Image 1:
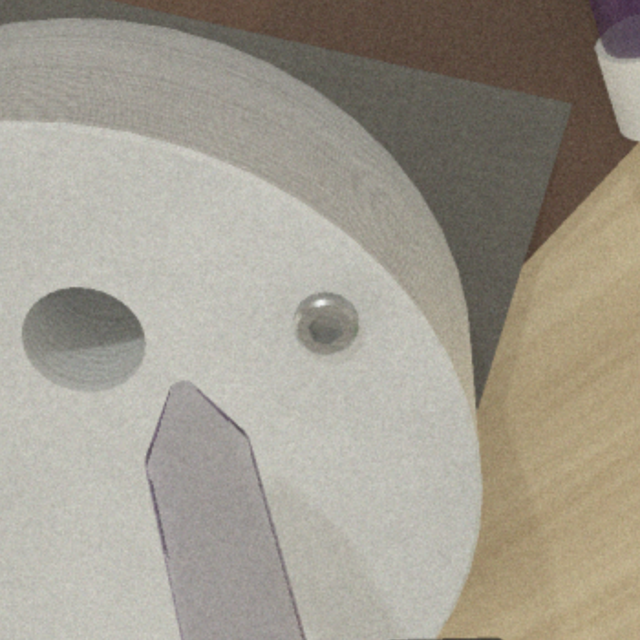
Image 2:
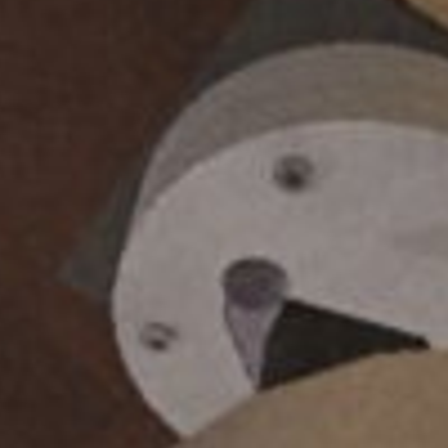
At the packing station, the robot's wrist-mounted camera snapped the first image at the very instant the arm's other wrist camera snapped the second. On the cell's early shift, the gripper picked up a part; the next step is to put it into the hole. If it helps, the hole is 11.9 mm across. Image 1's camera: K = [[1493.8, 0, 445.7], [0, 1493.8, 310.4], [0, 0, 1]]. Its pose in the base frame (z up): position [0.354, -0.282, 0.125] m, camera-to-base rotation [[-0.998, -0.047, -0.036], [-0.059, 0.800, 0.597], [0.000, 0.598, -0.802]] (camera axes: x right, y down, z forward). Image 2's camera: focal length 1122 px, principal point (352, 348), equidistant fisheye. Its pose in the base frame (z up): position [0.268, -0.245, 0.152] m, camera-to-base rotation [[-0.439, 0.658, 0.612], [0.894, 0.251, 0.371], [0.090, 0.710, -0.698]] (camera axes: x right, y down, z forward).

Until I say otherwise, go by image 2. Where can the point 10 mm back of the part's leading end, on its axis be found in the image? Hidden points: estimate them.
(256, 318)
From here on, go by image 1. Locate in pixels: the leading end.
(182, 389)
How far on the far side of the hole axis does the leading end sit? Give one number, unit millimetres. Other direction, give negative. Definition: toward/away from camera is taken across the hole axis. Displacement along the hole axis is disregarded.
-8.8
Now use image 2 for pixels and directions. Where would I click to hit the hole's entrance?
(255, 285)
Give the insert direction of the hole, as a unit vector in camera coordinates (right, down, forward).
[0.01, -0.66, 0.75]
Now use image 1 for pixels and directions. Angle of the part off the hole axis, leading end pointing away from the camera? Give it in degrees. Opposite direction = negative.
-7
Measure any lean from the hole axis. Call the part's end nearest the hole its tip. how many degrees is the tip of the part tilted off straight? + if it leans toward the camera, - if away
+7°
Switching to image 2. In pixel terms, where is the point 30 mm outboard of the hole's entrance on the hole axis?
(241, 410)
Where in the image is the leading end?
(241, 286)
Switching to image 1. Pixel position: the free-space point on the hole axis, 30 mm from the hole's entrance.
(15, 537)
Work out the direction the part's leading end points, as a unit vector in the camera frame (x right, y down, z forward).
[-0.29, -0.65, 0.70]
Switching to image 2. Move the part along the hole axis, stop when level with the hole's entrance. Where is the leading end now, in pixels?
(250, 221)
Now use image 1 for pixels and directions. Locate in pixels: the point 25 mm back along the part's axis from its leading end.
(240, 625)
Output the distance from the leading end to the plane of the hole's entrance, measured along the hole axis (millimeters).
16.9 mm
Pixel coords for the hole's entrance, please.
(83, 340)
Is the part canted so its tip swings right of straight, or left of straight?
Left
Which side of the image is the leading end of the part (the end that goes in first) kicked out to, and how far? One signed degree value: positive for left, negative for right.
19°
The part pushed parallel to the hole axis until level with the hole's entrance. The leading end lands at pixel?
(204, 292)
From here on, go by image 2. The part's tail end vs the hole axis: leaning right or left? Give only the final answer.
Right
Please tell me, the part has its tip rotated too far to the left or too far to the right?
Too far to the left.
